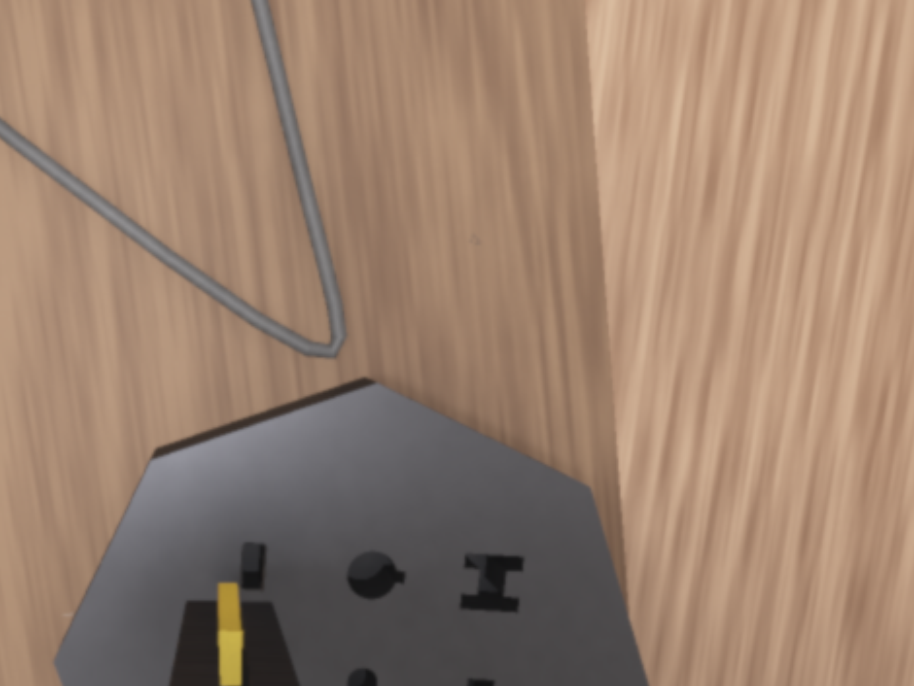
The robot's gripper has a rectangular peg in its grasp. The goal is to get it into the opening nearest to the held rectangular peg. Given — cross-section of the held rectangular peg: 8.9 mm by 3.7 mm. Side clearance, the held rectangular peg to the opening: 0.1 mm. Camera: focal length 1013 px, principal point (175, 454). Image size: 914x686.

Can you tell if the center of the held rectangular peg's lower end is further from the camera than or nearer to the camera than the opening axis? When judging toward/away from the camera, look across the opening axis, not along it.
further
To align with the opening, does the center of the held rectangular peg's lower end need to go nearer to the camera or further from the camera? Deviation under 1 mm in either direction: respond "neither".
nearer
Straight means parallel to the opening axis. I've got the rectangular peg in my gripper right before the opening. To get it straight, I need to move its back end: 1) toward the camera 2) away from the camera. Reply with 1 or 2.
2
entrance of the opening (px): (253, 567)
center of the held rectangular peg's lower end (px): (227, 606)
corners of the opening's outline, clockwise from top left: (244, 544), (264, 545), (261, 591), (241, 589)
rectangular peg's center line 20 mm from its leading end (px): (228, 637)
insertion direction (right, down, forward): [0.03, -0.16, 0.99]
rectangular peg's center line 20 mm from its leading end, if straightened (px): (229, 642)
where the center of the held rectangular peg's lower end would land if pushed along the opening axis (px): (226, 592)
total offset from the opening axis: 7.2 mm
